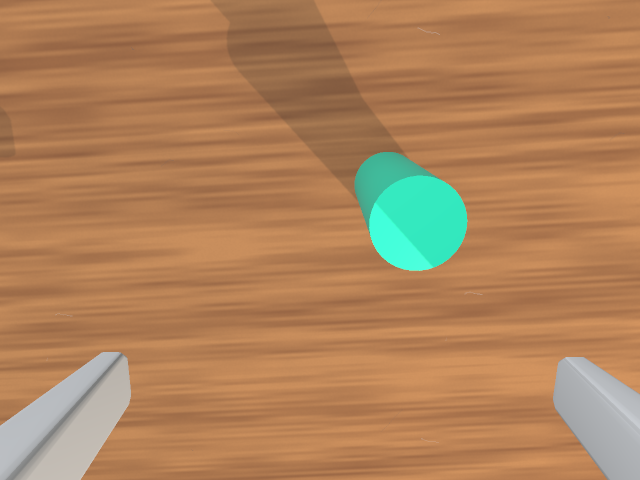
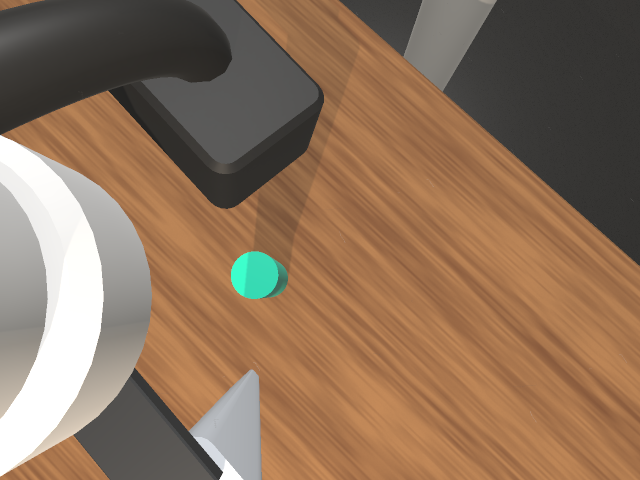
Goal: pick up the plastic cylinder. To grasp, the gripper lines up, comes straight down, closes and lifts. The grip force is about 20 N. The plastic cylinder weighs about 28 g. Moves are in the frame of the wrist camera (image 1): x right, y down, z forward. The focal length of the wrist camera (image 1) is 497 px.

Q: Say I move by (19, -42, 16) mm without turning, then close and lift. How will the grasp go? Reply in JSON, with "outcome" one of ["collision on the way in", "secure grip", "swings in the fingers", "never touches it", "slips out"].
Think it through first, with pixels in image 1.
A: Open fingertips: (219, 212) and (596, 215)
Their height above the table: 50 mm
Way in: clear.
The fingers overlap it by 15 mm from their tips.
Width at the pads: 24 mm
Once gripped, the pads press on it head-on.
Weight: about 28 g
Center of mass: (399, 200), 1 mm horizontally from the middle of where it's gripped
The pads can hold that.
Answer: {"outcome": "secure grip"}

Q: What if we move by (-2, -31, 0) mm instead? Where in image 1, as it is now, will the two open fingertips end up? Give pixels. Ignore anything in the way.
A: (122, 254) and (548, 258)

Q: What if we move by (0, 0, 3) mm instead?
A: (133, 373) and (550, 378)

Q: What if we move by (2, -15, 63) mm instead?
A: (197, 291) and (480, 294)

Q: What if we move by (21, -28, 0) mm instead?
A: (213, 264) and (639, 268)
